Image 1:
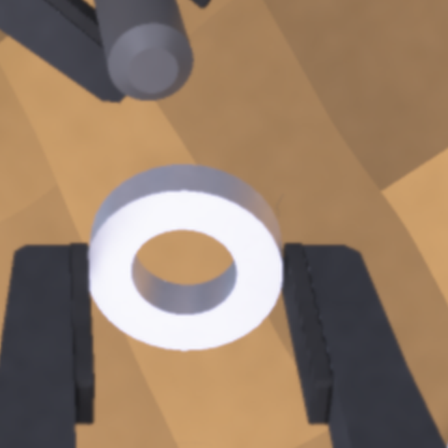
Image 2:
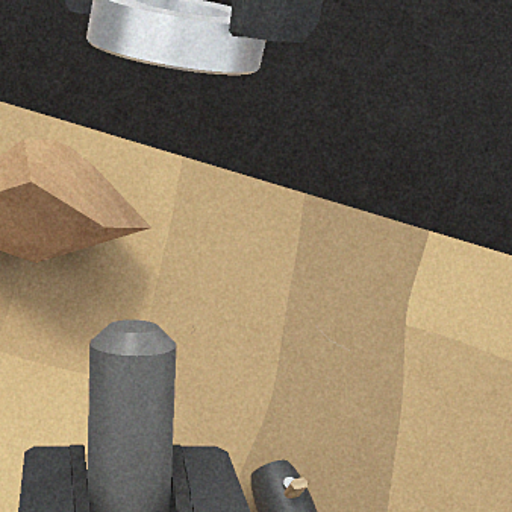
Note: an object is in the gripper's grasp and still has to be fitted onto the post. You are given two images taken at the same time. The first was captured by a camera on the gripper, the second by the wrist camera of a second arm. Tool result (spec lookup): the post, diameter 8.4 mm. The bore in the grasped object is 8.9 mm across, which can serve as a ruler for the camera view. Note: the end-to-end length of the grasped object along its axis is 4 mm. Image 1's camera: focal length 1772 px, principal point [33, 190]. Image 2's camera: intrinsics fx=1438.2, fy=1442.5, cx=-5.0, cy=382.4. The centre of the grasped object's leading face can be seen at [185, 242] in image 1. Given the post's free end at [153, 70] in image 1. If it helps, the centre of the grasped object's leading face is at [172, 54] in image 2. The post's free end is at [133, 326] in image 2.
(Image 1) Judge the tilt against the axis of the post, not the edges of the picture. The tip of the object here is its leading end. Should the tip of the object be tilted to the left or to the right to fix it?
The tip should be tilted to the left.
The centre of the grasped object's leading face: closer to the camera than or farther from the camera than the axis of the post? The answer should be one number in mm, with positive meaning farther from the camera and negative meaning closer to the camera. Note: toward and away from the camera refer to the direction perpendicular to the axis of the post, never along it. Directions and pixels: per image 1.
3.8
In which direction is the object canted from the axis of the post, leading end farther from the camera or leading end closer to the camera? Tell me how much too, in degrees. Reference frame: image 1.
closer, 1°
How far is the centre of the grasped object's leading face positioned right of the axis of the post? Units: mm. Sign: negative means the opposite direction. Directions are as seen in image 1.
-1.0
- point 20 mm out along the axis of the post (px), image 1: [179, 171]
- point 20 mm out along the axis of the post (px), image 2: [139, 115]
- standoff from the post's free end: 25.3 mm
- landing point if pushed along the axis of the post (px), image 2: [162, 319]
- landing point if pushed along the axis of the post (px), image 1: [151, 106]
